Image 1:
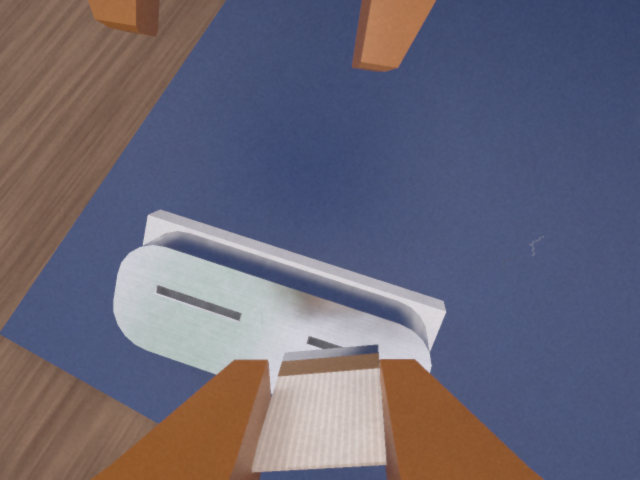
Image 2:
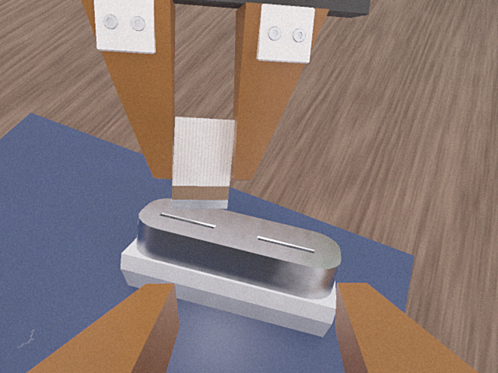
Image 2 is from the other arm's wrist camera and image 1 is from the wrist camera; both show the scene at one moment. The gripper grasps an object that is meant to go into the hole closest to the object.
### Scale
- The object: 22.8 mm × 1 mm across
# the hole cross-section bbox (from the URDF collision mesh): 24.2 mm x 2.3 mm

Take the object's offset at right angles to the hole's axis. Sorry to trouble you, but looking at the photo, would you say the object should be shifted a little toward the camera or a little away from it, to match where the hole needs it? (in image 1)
away

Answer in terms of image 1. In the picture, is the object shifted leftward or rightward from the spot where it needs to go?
It's shifted leftward.

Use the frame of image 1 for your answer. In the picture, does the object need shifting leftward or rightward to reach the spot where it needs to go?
It needs shifting rightward.

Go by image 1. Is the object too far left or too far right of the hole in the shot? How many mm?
Left, 5 mm

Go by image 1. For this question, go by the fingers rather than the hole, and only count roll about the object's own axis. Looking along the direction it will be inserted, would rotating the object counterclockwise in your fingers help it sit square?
No

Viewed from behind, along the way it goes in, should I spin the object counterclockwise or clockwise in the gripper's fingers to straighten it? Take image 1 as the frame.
clockwise

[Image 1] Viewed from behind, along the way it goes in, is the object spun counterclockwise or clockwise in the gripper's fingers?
counterclockwise

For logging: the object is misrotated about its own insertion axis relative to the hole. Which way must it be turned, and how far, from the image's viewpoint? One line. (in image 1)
clockwise 24.2 degrees

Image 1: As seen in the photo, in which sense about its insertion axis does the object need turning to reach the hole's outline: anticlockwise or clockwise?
clockwise

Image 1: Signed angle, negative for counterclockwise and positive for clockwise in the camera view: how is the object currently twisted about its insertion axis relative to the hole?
-24.2°

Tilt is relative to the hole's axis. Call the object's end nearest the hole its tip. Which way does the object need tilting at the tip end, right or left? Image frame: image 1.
Right

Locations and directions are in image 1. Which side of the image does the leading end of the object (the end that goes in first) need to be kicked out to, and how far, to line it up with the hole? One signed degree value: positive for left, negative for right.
-4.1°
